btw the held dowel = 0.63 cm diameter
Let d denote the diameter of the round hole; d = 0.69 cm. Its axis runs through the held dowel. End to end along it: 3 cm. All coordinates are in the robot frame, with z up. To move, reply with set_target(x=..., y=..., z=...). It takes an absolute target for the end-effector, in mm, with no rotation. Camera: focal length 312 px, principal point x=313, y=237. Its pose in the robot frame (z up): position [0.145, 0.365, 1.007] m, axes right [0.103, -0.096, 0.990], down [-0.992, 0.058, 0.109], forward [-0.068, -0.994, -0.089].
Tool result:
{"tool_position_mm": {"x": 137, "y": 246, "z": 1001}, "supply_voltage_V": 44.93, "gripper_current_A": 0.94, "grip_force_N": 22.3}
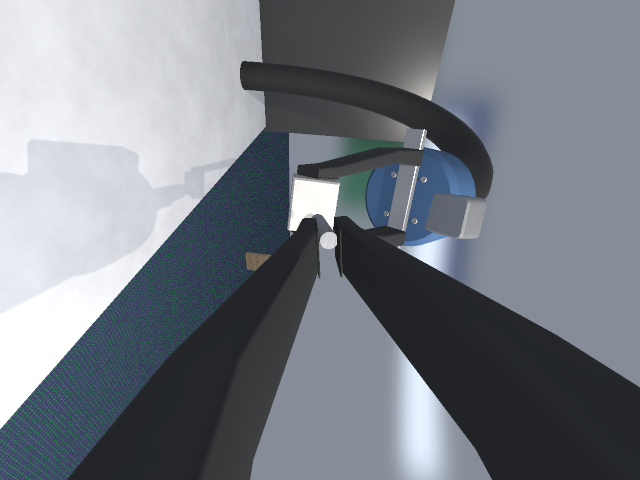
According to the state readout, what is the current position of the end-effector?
{"x": 137, "y": 246, "z": 1001}
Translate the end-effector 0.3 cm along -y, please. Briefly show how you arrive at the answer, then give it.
Now at {"x": 137, "y": 246, "z": 1001}
Move by {"x": 0, "y": -3, "z": 0}
x: 137 + 0 = 137
y: 246 - 3 = 243
z: 1001 + 0 = 1001
Answer: set_target(x=137, y=243, z=1001)
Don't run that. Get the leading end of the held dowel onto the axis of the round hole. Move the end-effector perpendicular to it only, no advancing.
set_target(x=131, y=245, z=1000)
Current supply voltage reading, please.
44.93 V
